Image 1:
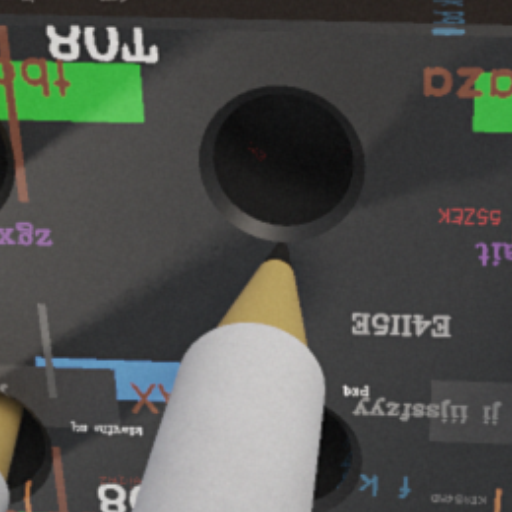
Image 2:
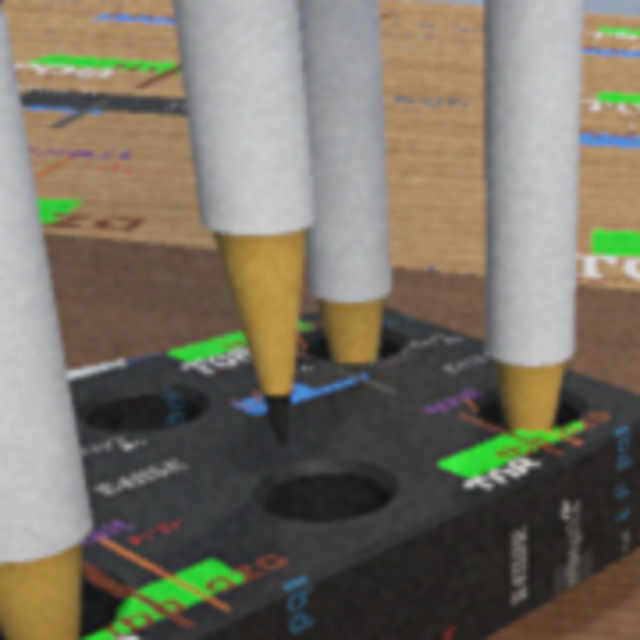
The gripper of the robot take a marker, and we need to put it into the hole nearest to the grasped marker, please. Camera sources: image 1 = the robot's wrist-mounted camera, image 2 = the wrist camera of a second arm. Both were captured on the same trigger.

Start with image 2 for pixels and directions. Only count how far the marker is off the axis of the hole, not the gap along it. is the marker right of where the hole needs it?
no

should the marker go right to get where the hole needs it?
yes

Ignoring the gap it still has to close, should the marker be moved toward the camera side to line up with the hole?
Yes

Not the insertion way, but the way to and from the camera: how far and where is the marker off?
7 mm too far from the camera
